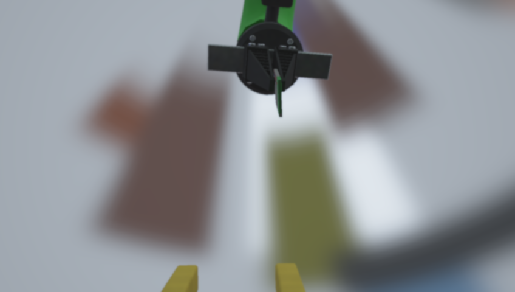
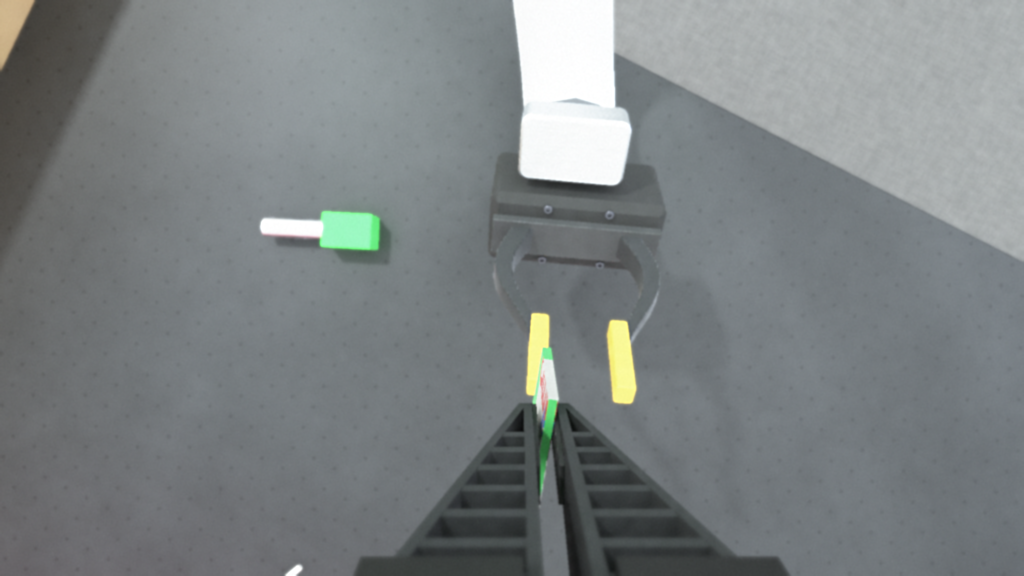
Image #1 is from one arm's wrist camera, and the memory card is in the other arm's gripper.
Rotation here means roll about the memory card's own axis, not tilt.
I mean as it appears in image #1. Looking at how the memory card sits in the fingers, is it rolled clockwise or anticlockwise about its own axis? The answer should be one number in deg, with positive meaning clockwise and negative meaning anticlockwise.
-9
